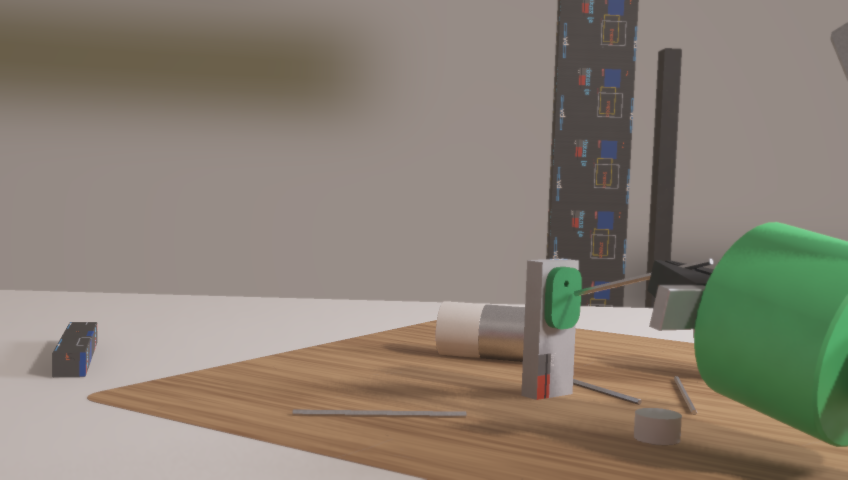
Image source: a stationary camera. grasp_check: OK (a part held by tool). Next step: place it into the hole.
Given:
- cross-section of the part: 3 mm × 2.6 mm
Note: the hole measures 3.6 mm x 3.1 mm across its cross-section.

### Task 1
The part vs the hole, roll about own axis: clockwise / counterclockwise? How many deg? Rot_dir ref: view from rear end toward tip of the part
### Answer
Unclear from this view: somewhere between 42 deg clockwise and 15 deg counterclockwise. I'd look again from closer, or from another side.
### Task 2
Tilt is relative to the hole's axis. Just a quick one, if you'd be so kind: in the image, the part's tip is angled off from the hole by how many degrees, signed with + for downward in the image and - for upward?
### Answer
+17°
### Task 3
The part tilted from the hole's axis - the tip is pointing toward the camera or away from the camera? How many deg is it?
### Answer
0 deg
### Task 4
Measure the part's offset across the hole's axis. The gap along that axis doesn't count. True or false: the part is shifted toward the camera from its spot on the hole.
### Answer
False
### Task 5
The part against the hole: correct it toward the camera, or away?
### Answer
toward the camera
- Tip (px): (575, 293)
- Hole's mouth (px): (566, 284)
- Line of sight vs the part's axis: 51 deg
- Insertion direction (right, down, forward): [-0.63, -0.08, 0.77]
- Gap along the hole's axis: 2 mm
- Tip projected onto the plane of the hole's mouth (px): (571, 293)
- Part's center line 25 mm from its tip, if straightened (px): (613, 299)
